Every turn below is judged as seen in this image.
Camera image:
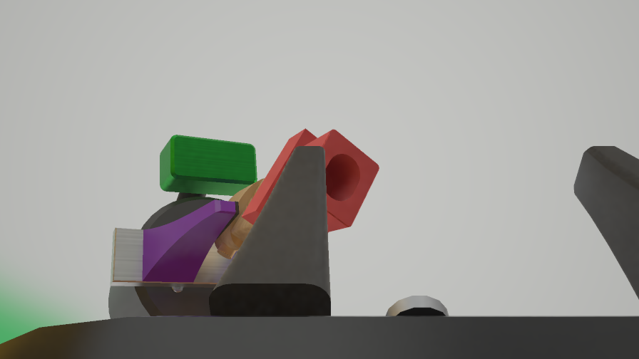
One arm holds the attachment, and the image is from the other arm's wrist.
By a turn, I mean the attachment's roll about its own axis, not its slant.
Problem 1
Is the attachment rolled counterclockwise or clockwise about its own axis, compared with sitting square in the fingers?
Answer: clockwise

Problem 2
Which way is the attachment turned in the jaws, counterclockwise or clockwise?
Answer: clockwise
